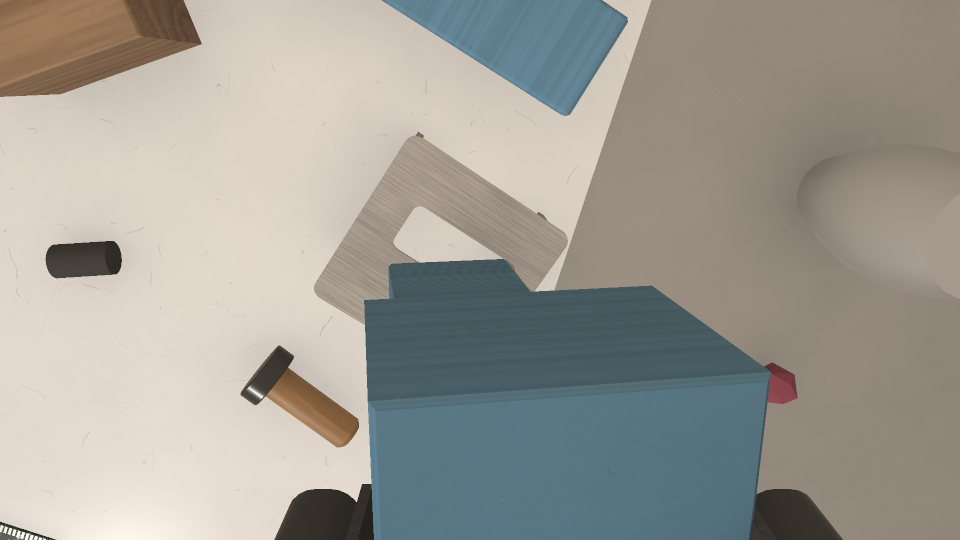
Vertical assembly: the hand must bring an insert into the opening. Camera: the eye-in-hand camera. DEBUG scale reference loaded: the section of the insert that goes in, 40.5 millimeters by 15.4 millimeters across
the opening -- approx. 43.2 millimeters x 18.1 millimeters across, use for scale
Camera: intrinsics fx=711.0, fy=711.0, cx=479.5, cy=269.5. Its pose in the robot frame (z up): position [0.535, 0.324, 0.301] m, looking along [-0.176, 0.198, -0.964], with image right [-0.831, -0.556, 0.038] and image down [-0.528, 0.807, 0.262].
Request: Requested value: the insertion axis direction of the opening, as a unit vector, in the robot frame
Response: [0.00, 0.00, -1.00]

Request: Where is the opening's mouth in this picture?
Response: (454, 256)

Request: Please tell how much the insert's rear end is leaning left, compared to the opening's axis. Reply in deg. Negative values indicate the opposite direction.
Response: -7

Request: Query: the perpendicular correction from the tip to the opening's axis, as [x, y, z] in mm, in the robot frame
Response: [1.1, -5.8, 0.0]

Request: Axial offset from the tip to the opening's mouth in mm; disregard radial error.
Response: Can't tell exactly when looking along the axis: probably 0 to 26 mm. A look from the side would settle it.

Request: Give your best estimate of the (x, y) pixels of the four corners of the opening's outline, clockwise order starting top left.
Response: (417, 203), (518, 268), (490, 308), (390, 245)

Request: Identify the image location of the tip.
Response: (448, 282)

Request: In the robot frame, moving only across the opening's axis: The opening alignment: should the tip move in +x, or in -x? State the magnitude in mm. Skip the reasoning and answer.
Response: +x, 1.1 mm

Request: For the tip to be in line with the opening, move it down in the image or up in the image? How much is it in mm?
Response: up, 5.4 mm

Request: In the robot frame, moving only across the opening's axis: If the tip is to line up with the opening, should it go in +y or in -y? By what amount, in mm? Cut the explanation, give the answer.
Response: -y, 5.8 mm

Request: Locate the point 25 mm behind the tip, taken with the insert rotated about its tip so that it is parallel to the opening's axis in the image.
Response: (447, 304)

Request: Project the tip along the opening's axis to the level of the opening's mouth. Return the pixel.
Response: (448, 271)

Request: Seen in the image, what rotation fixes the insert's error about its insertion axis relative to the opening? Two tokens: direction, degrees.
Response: clockwise 34

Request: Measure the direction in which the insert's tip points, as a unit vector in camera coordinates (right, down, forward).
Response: [-0.17, -0.27, 0.95]

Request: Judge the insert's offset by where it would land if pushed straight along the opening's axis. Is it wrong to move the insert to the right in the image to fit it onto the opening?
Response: No

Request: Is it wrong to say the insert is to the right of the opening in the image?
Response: Yes

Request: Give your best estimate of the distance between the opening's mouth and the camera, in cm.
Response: 25.5 cm

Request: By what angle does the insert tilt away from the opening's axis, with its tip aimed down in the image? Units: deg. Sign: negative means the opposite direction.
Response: 0

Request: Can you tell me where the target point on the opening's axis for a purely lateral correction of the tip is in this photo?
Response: (454, 266)
